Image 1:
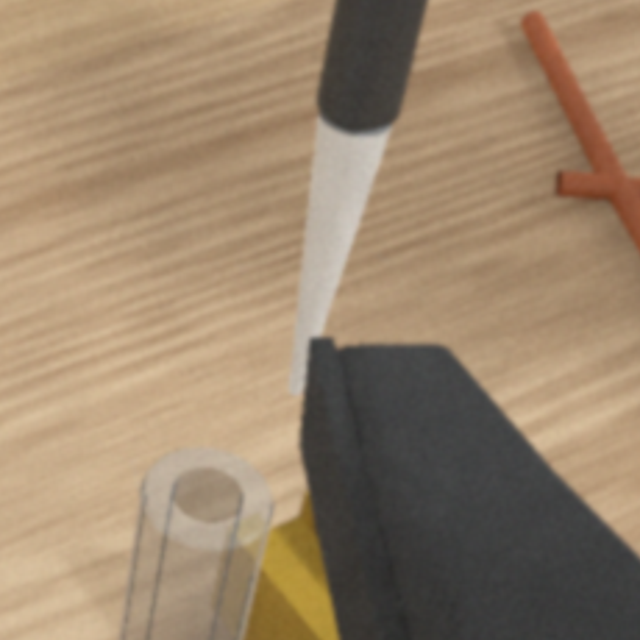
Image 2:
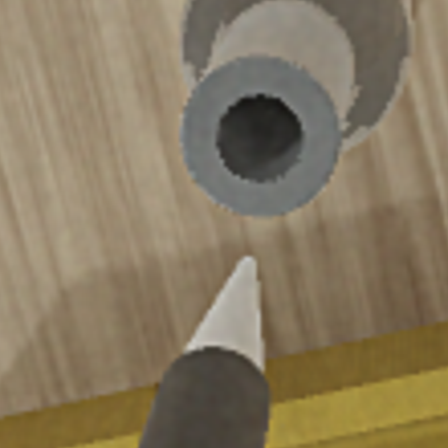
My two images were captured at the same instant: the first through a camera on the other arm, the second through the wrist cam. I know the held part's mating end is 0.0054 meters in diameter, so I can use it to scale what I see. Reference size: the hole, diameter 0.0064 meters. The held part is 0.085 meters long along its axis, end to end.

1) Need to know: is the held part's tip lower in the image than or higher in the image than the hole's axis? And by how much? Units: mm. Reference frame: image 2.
lower, 6.3 mm
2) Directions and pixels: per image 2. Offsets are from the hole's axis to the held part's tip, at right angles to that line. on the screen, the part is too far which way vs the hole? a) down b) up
a
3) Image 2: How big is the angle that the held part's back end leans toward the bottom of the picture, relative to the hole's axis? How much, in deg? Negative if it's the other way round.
0
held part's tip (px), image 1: (294, 390)
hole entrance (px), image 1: (207, 494)
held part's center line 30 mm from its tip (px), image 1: (358, 104)
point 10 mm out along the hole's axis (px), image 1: (222, 419)
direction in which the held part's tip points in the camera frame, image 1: [-0.02, 0.75, 0.67]
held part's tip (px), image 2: (248, 263)
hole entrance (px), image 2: (259, 138)
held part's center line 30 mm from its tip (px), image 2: (214, 401)
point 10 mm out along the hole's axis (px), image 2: (249, 166)
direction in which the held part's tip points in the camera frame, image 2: [0.04, -0.37, 0.93]
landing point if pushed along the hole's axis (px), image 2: (260, 223)
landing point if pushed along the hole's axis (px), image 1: (273, 481)
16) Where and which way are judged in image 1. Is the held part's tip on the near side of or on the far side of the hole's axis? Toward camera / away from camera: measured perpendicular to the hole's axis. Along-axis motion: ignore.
far side
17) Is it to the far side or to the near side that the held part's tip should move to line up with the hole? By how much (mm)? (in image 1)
near side, 3.3 mm
